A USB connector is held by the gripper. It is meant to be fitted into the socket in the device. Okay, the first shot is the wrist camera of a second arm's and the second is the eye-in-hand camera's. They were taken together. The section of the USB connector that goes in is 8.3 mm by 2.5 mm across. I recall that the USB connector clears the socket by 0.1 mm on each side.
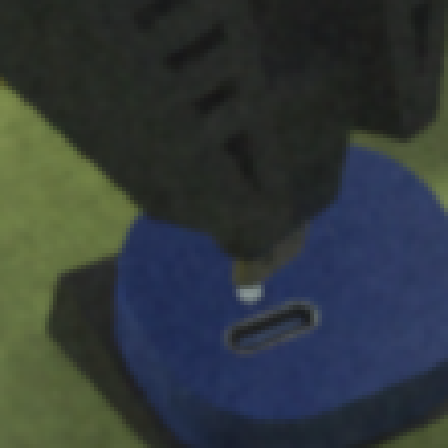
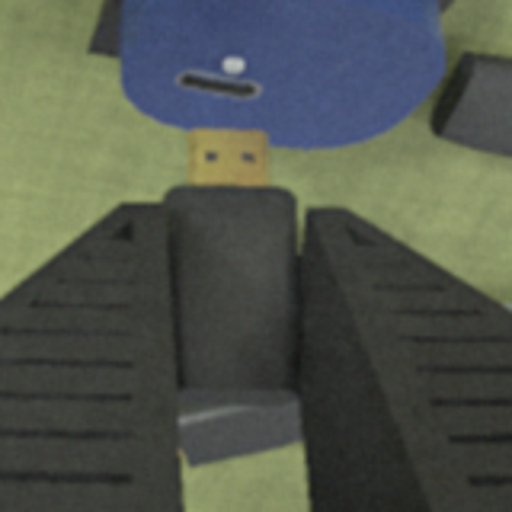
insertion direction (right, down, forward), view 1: [-0.19, 0.50, 0.84]
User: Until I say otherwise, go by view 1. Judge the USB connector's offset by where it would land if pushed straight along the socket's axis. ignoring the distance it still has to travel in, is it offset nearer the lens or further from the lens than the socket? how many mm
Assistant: further from the lens, 1.8 mm
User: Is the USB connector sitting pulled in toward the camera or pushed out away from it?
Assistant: Pushed out away from the camera, 1.8 mm.
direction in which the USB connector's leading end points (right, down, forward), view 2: [0.03, -0.91, 0.41]
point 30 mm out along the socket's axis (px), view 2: [223, 355]
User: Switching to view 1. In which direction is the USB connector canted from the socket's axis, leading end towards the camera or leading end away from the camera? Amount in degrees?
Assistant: 0.0°
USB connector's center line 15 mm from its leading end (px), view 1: [285, 157]
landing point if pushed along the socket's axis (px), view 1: [260, 309]
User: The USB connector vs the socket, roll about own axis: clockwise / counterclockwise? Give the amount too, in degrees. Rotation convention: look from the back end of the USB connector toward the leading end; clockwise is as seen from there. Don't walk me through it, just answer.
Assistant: 16.2° counterclockwise
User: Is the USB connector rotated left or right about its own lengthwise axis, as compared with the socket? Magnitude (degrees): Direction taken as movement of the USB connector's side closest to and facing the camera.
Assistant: 16.2° right
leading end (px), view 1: [268, 262]
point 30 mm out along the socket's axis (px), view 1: [308, 117]
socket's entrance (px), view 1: [272, 327]
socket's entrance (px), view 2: [218, 84]
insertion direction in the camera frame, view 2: [0.03, -0.91, 0.41]
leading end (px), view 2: [228, 134]
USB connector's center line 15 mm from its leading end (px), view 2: [231, 270]
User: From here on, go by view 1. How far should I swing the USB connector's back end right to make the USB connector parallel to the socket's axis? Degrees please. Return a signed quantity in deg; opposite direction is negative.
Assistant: 0.0
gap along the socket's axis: 0.73 cm
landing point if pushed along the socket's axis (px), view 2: [226, 73]
